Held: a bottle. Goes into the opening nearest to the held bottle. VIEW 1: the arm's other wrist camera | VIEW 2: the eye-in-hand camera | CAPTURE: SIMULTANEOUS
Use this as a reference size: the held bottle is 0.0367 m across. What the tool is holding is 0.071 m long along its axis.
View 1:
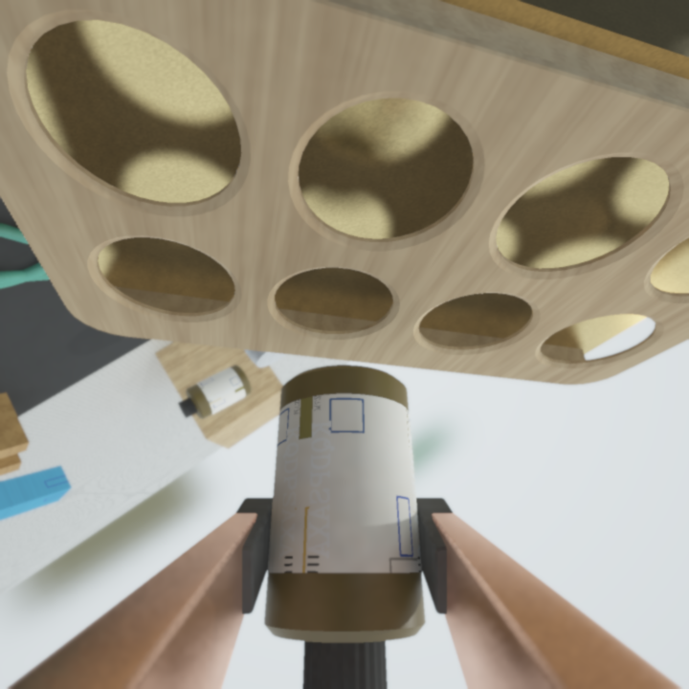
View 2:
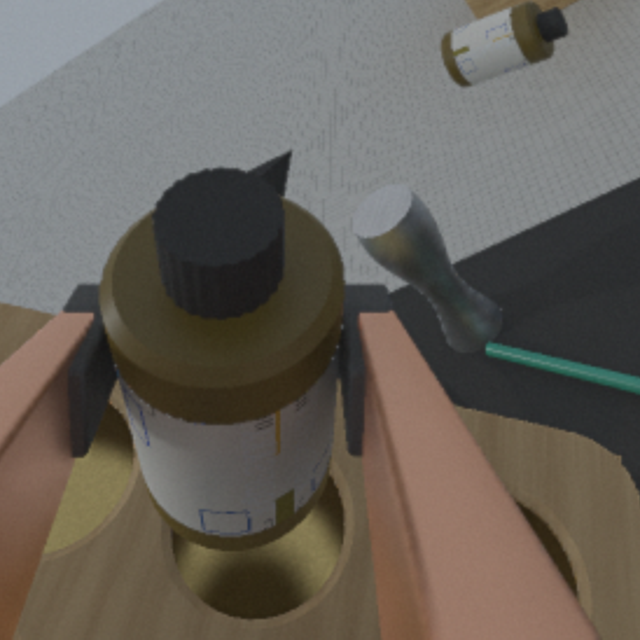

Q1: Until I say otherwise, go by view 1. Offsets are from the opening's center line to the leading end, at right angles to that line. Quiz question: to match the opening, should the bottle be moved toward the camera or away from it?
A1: Toward it
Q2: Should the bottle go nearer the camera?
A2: Yes
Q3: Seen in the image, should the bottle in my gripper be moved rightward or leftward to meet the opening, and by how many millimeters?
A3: Leftward, 3.3 mm
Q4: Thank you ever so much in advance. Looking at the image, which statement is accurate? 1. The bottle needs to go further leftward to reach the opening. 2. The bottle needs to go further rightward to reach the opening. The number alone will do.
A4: 1
